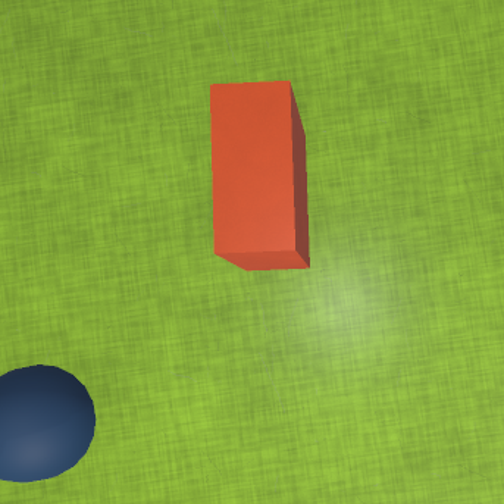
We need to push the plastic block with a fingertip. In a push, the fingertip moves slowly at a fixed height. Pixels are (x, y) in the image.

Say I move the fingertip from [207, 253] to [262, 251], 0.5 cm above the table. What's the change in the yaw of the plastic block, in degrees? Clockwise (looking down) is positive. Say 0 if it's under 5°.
-18

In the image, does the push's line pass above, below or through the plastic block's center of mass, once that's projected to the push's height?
Below it

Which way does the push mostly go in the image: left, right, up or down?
right
